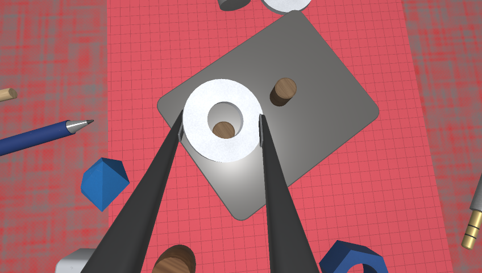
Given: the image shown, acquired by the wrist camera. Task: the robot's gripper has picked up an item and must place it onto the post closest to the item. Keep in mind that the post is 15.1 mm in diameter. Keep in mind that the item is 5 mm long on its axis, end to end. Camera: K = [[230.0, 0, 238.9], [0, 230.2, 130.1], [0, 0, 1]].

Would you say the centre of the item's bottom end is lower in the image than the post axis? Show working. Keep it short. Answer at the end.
Lower end at [223, 121], post at [223, 132]
Gap along the axis ≈ 13.7 mm
Pushed straight on, it lands at [224, 124]
Its miss has a component of 7.6 px toward the top of the picture
Scale that way ≈ 1.51 px/mm
Offset = 7.6 / 1.51 = 5.0 mm
Answer: No

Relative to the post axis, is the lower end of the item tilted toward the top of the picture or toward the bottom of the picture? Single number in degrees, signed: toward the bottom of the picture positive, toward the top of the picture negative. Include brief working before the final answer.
Lower end at [223, 121]
10 mm back along its center line: [228, 118]
If it were straight, that would be at [223, 117]
The difference has a component of 0.4 px toward the bottom of the picture
At about 1.77 px/mm, that's 0.4 / 1.77 = 0.2 mm
Its top leans asin(0.2 / 10) = 1° that way, so its lower end points toward the top of the picture
Answer: -1
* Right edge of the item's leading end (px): [260, 123]
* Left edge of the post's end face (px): [213, 132]
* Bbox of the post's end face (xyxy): [213, 122, 233, 142]
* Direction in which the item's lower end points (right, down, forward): [-0.34, 0.11, 0.93]
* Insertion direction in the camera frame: [-0.04, 0.14, 0.99]
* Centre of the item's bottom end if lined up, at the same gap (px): [222, 129]
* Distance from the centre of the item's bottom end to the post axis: 5.1 mm
